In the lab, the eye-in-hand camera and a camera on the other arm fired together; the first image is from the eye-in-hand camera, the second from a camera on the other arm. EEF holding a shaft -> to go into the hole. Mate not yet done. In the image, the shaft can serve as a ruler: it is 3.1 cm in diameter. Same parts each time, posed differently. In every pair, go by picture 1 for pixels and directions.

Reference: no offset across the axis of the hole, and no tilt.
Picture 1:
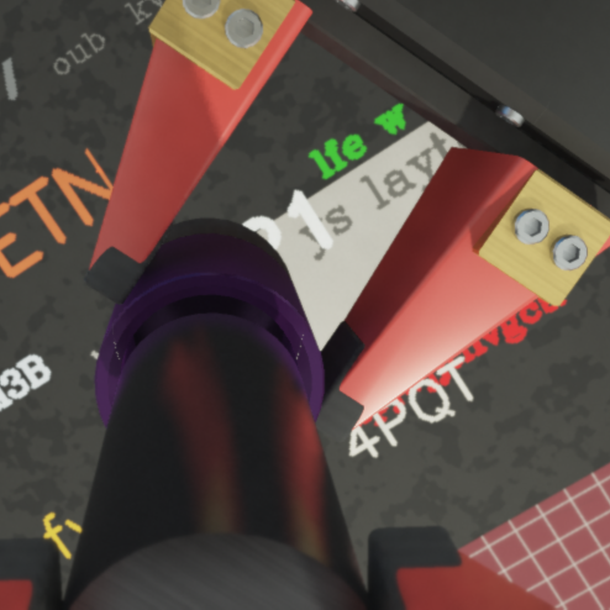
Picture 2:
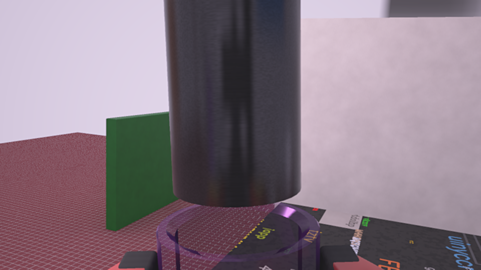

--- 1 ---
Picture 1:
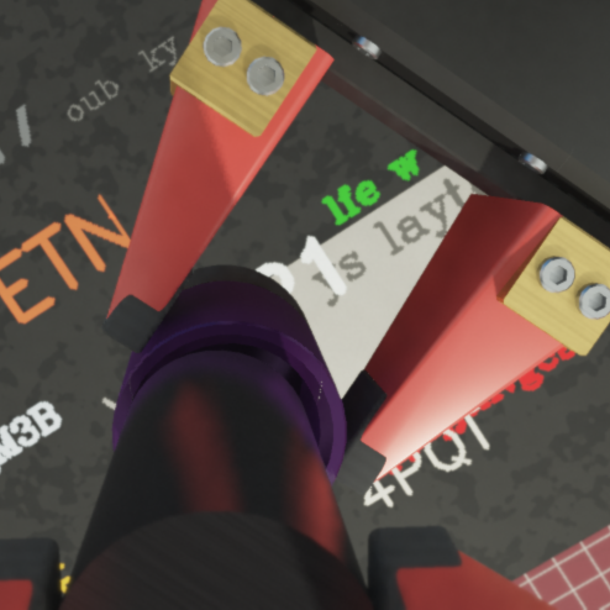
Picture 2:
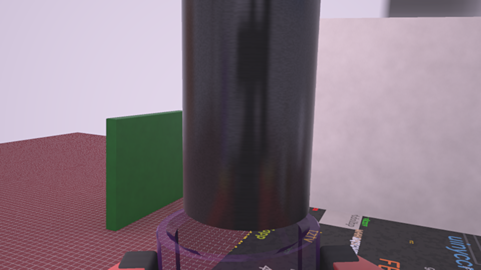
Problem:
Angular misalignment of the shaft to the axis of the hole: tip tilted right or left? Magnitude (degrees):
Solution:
0°

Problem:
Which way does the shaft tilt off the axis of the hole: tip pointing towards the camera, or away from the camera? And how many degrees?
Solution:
Away, 4°

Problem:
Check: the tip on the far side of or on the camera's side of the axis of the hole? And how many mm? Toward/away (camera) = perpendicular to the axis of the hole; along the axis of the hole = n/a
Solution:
Camera's side, 0.6 mm

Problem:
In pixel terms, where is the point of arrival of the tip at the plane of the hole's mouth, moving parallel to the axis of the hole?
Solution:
[216, 433]

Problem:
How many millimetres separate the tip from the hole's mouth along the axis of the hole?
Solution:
4.5 mm
